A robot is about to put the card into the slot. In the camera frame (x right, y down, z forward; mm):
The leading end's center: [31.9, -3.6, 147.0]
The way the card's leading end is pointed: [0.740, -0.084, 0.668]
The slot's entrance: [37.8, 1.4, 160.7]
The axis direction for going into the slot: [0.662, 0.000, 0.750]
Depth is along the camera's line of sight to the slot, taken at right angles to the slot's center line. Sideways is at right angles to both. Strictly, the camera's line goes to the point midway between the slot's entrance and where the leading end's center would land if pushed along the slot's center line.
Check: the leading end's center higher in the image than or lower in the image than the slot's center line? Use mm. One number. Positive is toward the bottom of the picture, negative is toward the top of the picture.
-5.1
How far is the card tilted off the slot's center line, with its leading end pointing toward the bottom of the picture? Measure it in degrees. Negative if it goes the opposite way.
-5
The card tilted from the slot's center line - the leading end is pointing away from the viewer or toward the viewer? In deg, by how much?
Toward, 6°
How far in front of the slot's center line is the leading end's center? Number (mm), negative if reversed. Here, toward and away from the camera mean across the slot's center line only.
4.6
